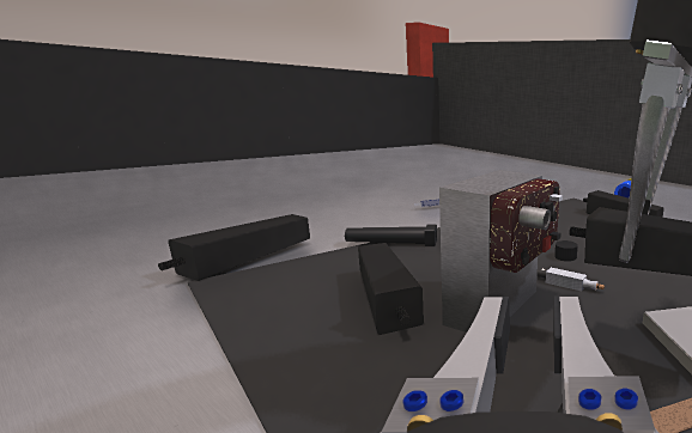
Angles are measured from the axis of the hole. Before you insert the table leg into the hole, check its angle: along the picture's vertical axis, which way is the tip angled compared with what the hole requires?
Down
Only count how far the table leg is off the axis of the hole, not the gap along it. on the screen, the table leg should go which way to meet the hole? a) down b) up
b
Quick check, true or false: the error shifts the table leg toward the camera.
False
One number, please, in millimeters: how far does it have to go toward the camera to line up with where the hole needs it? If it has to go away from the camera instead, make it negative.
+21.6 mm
